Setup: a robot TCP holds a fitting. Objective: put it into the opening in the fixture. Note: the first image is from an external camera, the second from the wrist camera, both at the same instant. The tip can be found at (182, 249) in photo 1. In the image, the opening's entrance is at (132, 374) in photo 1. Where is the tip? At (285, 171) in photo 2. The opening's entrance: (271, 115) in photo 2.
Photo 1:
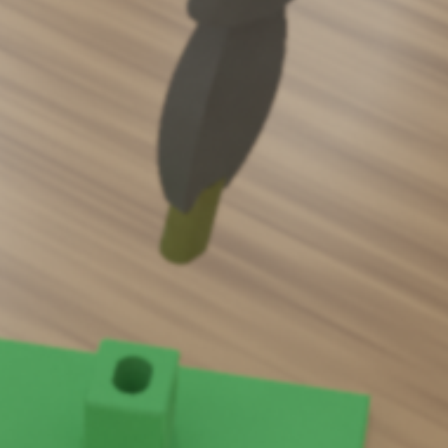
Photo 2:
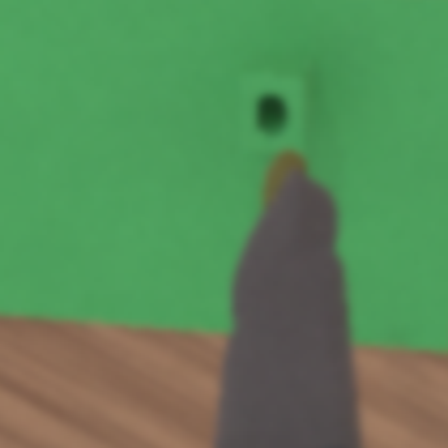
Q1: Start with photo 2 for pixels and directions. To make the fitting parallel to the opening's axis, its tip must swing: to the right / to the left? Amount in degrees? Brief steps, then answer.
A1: Tip at (285, 171)
50 mm back along its center line: (282, 402)
If it were straight, that would be at (208, 393)
The difference has a component of 71.6 px to the right
At about 11.57 px/mm, that's 71.6 / 11.57 = 6.2 mm
Its rear end leans asin(6.2 / 50) = 7° that way, so its tip points to the left
Answer: Right, 7°
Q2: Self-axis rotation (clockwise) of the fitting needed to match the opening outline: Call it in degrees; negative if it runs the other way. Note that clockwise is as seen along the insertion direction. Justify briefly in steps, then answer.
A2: Across its tip, its midline runs from (271, 162) to (299, 179)
Matched to the opening, that would run from (268, 170) to (301, 171)
So it's rolled about 32° clockwise
Answer: -32
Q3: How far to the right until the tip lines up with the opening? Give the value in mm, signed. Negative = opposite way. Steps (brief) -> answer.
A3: Tip at (285, 171), opening at (271, 115)
Gap along the axis ≈ 21.2 mm
Pushed straight in, it lands at (303, 117)
Its miss has a component of 30.7 px to the right
Scale that way ≈ 6.6 px/mm
Offset = 30.7 / 6.6 = 4.7 mm
Answer: -4.7
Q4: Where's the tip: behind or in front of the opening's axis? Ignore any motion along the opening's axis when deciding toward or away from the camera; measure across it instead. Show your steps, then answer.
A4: Photo 2: tip at (285, 171), opening at (271, 115)
Photo 1: tip at (182, 249), opening at (132, 374)
Let g be the gap along the axis, d the offset away from photo 2's camera, and s the offset to the right in photo 2
s ≈ 4.6 mm
In photo 2 it looks 5.9 mm out along the axis: 0.36 g + 0.93 d - 0.04 s = 5.9
In photo 1 it looks 15.1 mm out along the axis: 0.73 g - 0.61 d - 0.31 s = 15.1
Solving: g = 21.2 mm, d = -1.7 mm
Answer: In front
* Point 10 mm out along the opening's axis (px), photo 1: (136, 314)
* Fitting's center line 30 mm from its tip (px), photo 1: (234, 46)
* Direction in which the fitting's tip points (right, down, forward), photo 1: [-0.19, 0.70, 0.68]
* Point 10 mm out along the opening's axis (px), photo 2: (261, 139)
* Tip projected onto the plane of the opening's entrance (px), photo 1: (172, 380)
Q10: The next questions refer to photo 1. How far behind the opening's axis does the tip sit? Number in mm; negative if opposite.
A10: -0.5
